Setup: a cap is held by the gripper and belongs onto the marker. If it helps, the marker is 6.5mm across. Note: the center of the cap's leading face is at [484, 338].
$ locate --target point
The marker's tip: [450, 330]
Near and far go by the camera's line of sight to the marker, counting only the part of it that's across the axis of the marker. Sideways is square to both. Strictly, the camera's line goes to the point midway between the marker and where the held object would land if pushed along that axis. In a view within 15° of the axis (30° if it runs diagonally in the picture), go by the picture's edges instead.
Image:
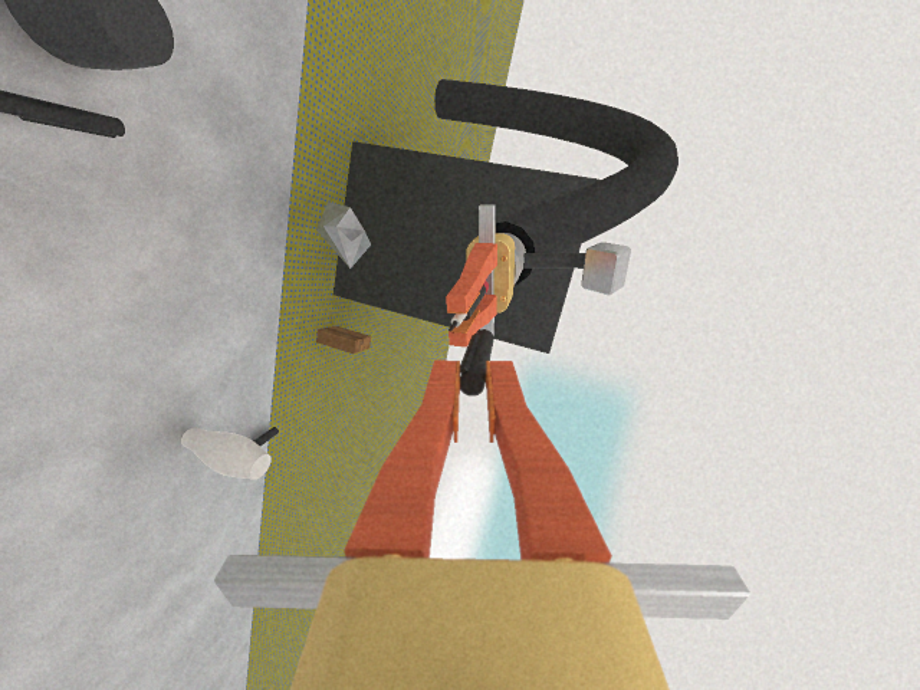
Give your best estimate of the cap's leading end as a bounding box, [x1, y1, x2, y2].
[474, 329, 494, 347]
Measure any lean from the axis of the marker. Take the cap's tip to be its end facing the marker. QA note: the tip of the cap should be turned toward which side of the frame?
Right
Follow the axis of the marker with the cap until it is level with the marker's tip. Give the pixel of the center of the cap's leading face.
[485, 335]
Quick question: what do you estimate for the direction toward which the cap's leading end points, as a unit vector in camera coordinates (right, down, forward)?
[0.16, -0.35, 0.93]
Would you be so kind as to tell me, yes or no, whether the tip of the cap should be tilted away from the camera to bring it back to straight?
No
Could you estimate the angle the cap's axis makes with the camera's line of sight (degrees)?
19.9
